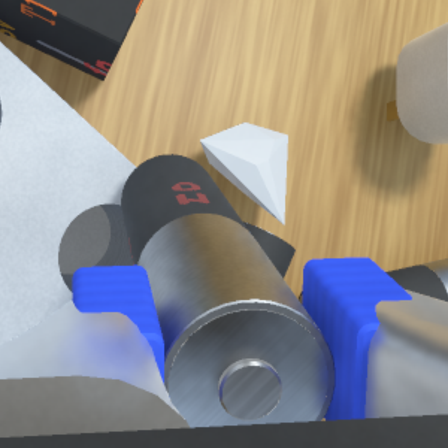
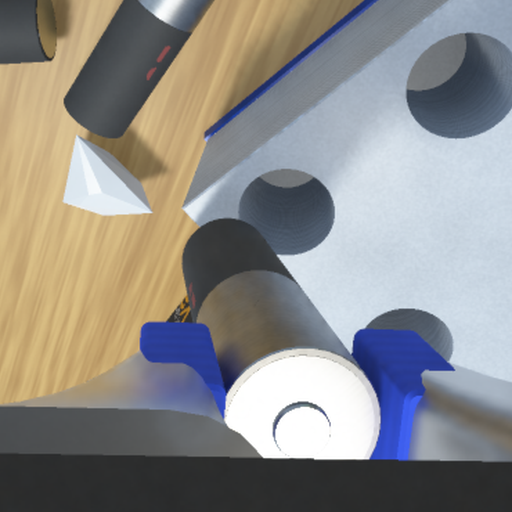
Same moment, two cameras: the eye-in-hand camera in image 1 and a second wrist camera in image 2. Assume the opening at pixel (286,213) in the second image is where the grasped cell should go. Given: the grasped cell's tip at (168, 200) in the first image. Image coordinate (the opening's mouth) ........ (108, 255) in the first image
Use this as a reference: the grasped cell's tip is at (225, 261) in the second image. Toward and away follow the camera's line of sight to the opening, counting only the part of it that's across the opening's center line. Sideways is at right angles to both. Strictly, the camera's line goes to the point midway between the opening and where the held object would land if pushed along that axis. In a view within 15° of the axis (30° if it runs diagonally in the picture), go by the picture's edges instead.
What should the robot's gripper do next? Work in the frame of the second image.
Swing the grasped cell's tail end 12° left and 14° away from the camera, pivoting on its leading end. Move the grasped cell 13 mm right and 11 mm toward the camera. Then slide it straight in.
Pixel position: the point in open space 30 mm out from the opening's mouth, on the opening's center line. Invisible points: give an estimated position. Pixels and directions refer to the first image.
(149, 278)
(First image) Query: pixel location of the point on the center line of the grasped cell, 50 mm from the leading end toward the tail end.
(214, 306)
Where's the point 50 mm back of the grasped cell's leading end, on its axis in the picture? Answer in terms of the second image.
(268, 355)
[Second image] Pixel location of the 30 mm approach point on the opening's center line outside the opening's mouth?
(285, 280)
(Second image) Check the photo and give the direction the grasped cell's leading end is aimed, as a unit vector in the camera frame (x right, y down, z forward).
[-0.07, -0.16, 0.98]
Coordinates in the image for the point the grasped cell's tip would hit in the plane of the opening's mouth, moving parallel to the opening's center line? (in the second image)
(228, 249)
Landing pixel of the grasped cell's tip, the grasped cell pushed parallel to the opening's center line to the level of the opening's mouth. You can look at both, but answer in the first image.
(160, 198)
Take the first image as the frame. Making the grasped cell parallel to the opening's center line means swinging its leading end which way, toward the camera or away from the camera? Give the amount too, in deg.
Toward, 6°
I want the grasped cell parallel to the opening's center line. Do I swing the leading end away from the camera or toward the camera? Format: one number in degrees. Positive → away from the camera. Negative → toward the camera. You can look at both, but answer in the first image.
-6
